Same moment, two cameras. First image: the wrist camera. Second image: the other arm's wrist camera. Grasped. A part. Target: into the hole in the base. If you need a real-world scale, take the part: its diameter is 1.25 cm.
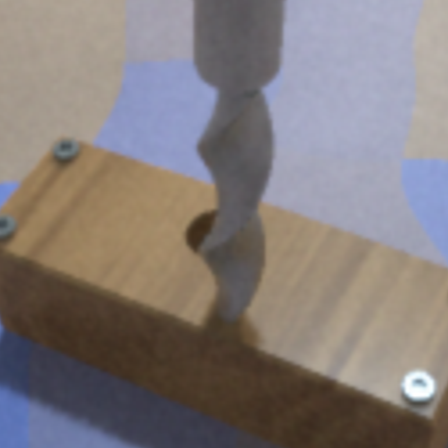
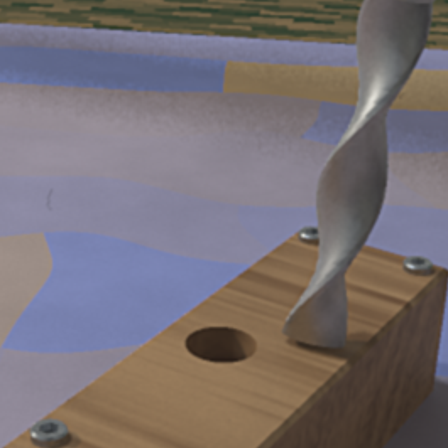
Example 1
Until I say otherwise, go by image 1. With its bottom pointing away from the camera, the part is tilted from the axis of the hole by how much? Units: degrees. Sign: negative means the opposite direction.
+9
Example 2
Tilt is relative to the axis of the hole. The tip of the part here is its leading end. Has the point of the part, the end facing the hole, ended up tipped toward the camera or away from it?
Away from it
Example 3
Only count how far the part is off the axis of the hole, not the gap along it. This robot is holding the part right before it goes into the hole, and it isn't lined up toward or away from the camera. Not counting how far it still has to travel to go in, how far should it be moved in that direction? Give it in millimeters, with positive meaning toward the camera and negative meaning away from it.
-18 mm
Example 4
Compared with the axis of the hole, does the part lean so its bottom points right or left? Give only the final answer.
left
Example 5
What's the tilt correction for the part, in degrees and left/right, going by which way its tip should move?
3° right
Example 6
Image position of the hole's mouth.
(218, 234)
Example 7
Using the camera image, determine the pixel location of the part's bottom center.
(230, 296)
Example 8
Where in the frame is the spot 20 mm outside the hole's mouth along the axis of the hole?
(211, 165)
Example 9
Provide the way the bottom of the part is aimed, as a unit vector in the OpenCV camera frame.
[-0.01, 0.40, 0.92]
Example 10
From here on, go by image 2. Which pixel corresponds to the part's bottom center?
(313, 338)
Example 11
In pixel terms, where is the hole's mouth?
(221, 344)
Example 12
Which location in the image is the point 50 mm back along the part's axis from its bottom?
(377, 89)
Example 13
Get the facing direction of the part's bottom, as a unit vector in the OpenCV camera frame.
[-0.19, 0.90, 0.39]
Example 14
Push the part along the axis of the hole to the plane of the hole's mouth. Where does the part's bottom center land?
(312, 343)
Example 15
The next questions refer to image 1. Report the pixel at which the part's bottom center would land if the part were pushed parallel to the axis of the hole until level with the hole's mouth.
(231, 299)
